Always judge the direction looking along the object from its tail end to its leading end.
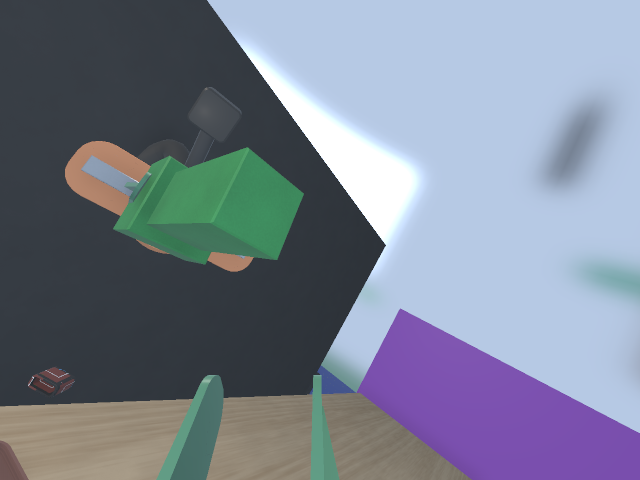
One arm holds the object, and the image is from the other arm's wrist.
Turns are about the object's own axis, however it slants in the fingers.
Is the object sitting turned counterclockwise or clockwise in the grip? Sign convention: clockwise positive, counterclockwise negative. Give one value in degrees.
4

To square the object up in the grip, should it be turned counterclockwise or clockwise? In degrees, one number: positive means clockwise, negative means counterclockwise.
-4
